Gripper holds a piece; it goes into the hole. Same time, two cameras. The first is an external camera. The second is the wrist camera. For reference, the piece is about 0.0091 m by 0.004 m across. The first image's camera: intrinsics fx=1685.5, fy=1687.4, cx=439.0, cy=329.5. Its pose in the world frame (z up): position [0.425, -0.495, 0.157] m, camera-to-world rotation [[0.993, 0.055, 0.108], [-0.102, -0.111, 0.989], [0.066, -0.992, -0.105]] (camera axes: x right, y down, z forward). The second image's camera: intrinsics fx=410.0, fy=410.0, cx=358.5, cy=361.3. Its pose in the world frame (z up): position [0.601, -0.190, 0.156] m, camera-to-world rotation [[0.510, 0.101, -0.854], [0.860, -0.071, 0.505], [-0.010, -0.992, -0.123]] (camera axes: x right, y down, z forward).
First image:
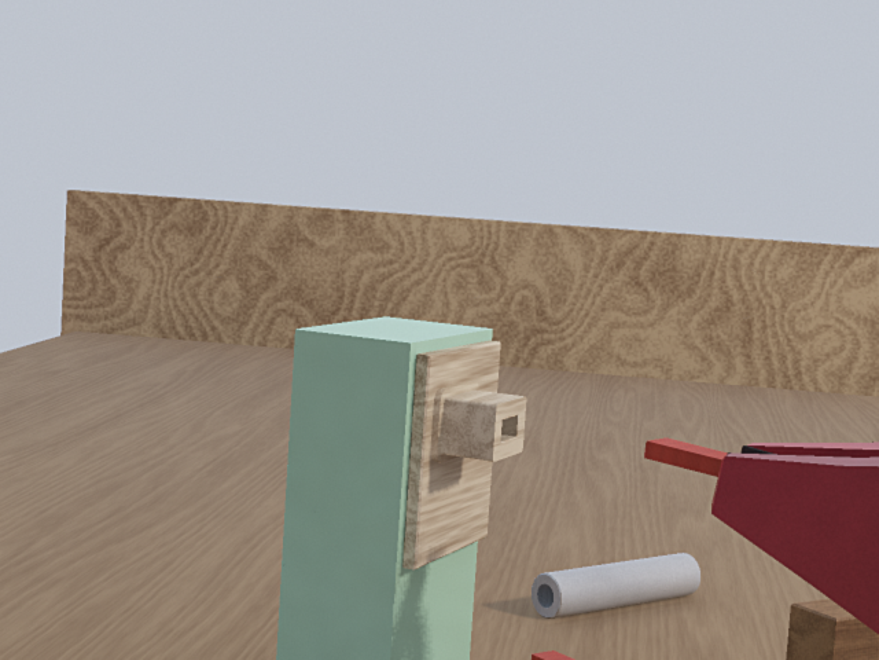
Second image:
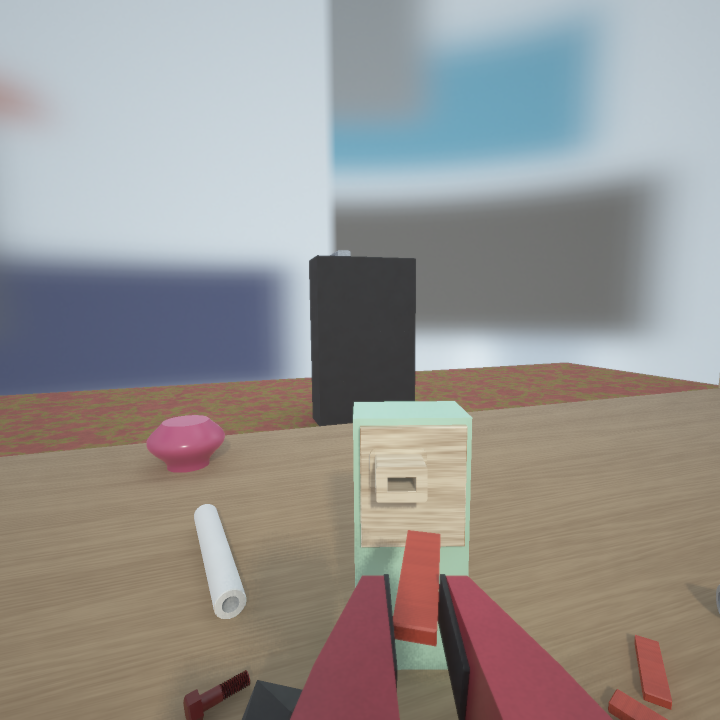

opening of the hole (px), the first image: (510, 428)
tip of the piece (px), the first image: (653, 447)
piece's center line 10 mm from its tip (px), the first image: (692, 457)
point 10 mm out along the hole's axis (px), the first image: (549, 434)
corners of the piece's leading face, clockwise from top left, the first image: (645, 442), (663, 439), (661, 452), (643, 455)
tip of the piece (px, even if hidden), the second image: (424, 537)
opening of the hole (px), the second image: (401, 484)
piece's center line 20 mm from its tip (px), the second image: (418, 588)
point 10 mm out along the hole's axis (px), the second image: (404, 497)
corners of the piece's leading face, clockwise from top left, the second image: (409, 530), (439, 534), (438, 544), (409, 540)
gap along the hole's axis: 35 mm
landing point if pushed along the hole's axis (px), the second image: (409, 485)
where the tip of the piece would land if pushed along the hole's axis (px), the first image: (514, 428)
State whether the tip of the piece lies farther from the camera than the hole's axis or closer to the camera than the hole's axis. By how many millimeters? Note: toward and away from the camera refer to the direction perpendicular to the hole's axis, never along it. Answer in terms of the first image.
3 mm farther
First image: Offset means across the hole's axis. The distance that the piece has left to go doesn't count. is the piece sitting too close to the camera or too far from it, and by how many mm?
too far from the camera, 3 mm
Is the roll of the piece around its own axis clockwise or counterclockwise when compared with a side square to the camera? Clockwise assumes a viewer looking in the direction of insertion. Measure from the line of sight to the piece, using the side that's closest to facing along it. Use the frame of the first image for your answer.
counterclockwise
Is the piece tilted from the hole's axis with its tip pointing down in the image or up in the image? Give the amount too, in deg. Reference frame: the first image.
6° up
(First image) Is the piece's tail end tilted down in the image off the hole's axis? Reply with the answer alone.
yes
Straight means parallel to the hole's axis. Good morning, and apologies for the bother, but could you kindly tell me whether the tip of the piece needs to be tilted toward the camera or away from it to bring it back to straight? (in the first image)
Toward
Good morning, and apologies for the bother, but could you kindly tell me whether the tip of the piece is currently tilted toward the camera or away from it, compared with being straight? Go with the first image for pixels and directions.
Away
